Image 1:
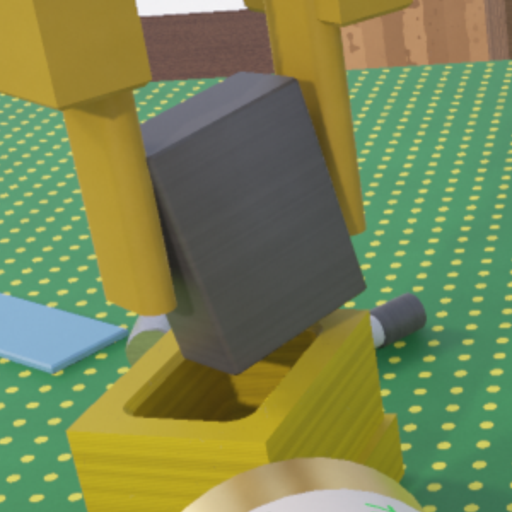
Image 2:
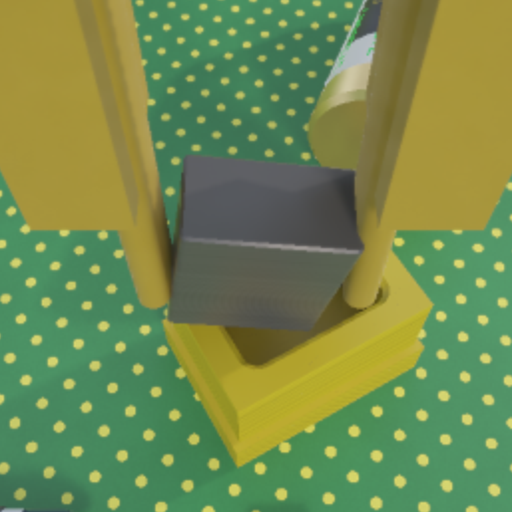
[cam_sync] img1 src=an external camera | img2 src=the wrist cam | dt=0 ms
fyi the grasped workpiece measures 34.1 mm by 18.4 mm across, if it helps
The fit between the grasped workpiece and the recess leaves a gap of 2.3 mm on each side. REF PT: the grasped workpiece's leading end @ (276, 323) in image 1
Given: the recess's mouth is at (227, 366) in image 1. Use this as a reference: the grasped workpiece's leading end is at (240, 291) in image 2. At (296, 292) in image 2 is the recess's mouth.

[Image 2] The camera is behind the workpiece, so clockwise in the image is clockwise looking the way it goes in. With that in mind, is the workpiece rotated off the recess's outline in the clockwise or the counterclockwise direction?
It's rotated off in the clockwise direction.
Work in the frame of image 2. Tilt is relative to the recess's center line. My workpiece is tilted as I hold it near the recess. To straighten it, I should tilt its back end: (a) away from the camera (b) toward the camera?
a
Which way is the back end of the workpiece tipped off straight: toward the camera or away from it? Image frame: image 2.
The back end is tipped toward the camera.
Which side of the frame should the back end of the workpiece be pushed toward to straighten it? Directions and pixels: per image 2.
Left
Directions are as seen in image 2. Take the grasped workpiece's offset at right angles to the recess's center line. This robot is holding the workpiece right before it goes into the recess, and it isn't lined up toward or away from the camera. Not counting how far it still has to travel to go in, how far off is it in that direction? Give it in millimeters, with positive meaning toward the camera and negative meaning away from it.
+1.9 mm
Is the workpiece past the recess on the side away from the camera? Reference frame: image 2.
No
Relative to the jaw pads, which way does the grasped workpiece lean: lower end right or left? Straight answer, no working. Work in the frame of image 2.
Left
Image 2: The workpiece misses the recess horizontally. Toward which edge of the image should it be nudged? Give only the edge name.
right
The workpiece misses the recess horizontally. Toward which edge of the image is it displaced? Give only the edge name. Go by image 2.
left
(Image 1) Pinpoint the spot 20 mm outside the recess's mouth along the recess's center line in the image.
(207, 267)
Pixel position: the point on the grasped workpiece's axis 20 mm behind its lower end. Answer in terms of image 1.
(241, 231)
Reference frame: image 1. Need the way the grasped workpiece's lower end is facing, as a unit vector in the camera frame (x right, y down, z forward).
[0.24, 0.81, 0.54]
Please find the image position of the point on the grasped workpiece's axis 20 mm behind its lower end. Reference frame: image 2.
(253, 256)
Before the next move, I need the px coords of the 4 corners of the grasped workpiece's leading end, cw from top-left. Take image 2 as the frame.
(173, 253), (307, 263), (309, 329), (169, 321)
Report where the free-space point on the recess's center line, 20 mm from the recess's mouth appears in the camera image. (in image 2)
(301, 251)
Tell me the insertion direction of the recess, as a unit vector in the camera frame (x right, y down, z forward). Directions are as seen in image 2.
[0.00, 0.50, 0.87]
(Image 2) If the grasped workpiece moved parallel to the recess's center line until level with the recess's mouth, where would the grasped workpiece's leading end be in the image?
(241, 297)
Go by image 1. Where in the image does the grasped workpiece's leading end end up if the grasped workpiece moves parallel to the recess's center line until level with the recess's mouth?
(279, 339)
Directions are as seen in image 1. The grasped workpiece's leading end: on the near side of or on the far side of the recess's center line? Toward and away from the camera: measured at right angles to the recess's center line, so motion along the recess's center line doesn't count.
Far side
